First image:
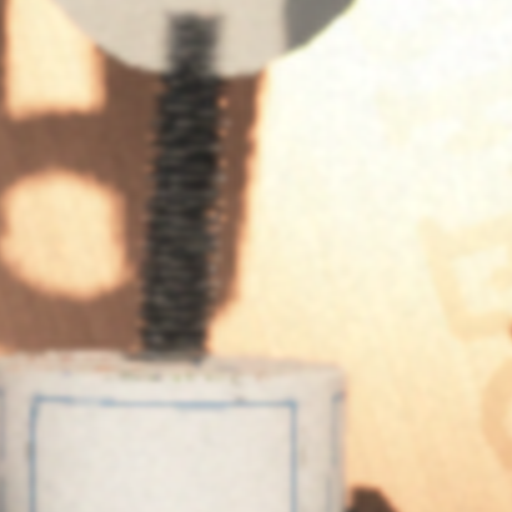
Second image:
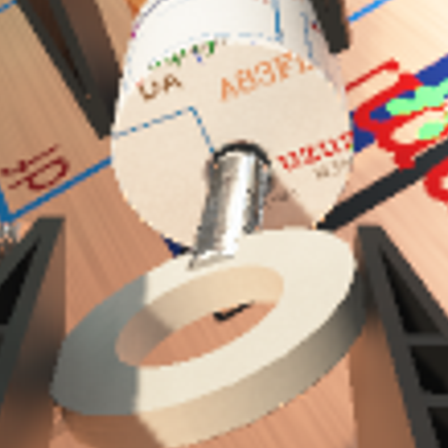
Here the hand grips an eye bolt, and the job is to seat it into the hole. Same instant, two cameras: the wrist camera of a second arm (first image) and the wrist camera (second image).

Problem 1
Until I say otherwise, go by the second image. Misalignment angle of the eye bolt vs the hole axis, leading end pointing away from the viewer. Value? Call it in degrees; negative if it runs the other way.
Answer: 6
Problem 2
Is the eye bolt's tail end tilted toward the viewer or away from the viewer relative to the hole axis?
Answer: toward
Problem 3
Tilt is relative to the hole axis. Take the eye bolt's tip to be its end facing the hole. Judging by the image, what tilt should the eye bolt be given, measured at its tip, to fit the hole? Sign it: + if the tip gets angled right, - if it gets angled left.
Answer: -5°
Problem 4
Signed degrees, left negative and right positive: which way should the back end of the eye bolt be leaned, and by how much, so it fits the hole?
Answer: +5°
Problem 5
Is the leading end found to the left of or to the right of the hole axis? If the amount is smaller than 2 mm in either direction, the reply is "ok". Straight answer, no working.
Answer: ok
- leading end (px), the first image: [172, 353]
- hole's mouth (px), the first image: [171, 359]
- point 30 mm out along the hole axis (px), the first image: [177, 46]
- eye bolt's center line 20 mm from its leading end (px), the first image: [186, 145]
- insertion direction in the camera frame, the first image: [-0.02, 1.00, 0.03]
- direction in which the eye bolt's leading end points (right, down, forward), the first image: [-0.07, 0.99, 0.15]
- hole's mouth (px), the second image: [240, 173]
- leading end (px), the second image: [240, 175]
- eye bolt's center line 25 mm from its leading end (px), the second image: [224, 254]
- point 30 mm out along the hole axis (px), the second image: [243, 293]
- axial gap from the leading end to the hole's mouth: 1 mm
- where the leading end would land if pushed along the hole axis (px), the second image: [240, 173]
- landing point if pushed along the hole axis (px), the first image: [172, 359]
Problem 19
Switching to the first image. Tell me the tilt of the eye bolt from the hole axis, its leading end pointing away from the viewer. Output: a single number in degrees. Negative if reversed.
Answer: 7
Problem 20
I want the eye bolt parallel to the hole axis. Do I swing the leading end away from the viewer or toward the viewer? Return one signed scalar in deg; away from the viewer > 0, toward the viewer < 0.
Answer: -7
